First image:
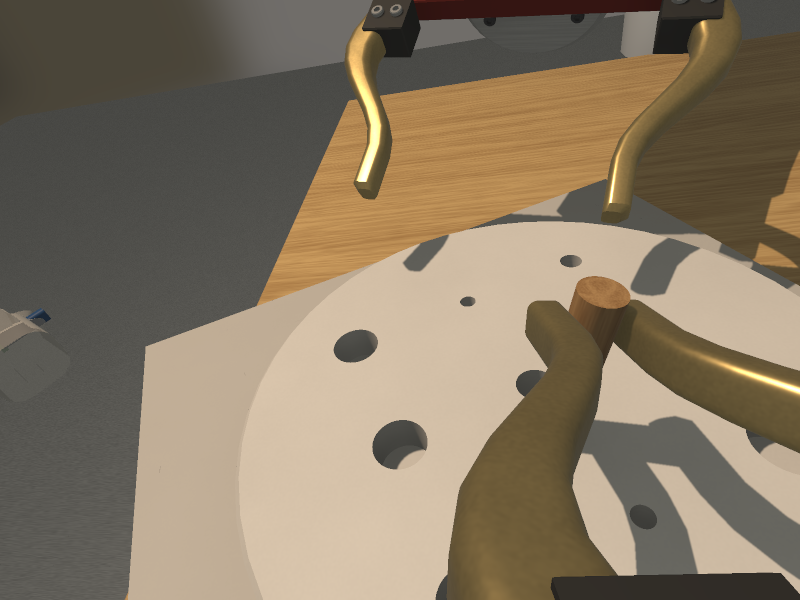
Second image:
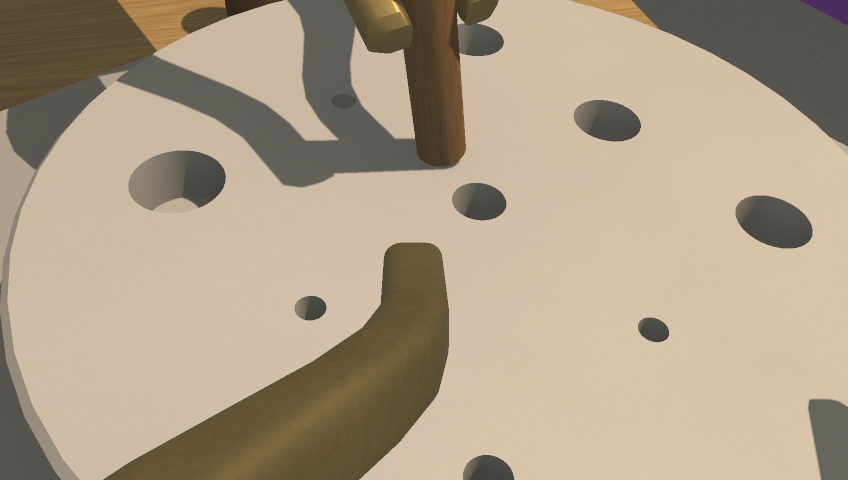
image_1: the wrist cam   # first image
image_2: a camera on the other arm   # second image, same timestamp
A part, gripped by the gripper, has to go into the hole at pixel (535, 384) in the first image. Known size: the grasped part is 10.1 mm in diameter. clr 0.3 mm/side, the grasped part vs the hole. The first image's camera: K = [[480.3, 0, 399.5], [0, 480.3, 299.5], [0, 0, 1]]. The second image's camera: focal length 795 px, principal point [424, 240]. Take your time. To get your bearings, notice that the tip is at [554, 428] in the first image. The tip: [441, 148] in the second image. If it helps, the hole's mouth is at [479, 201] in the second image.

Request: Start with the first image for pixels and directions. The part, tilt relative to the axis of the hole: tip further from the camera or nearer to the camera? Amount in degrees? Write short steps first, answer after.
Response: Tip at [554, 428]
30 mm back along its center line: [584, 344]
If it were straight, that would be at [559, 347]
The difference has a component of 5.9 px further from the camera
At about 3.42 px/mm, that's 5.9 / 3.42 = 1.7 mm
Its top leans asin(1.7 / 30) = 3° that way, so its tip points nearer to the camera
Final answer: Nearer, 3°

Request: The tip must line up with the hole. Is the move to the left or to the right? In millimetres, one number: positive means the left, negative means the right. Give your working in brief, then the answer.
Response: Tip at [554, 428], hole at [535, 384]
Gap along the axis ≈ 1.3 mm
Pushed straight in, it lands at [554, 431]
Its miss has a component of 20.5 px to the right
Scale that way ≈ 3.92 px/mm
Offset = 20.5 / 3.92 = 5.2 mm
Final answer: 5.2

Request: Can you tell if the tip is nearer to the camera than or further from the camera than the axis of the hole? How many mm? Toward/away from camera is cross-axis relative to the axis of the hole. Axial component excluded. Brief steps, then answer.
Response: The first image: tip at [554, 428], hole at [535, 384]
The second image: tip at [441, 148], hole at [479, 201]
Let g be the gap along the axis, d the offset away from the first image's camera, and s the offset to the right in the first image
s ≈ 5.2 mm
In the first image it looks -10.8 mm out along the axis: 0.63 g + 0.78 d - 0.02 s = -10.8
In the second image it looks 9.4 mm out along the axis: 0.74 g - 0.65 d - 0.2 s = 9.4
Solving: g = 1.2 mm, d = -14.7 mm
Final answer: Nearer, 14.7 mm

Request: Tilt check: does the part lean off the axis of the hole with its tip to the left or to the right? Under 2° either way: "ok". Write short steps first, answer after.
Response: Tip at [554, 428]
30 mm back along its center line: [584, 344]
If it were straight, that would be at [559, 347]
The difference has a component of 25.1 px to the right
At about 4.98 px/mm, that's 25.1 / 4.98 = 5.0 mm
Its top leans asin(5.0 / 30) = 10° that way, so its tip points to the left
Final answer: Left

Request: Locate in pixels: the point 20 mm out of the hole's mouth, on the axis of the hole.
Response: [536, 333]

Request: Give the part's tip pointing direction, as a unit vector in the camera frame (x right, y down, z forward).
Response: [-0.01, 0.77, 0.64]

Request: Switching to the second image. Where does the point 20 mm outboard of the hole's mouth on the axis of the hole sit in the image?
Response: [492, 118]

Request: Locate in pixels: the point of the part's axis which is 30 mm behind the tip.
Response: [428, 25]

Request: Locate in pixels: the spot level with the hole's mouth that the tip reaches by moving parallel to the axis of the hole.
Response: [440, 153]
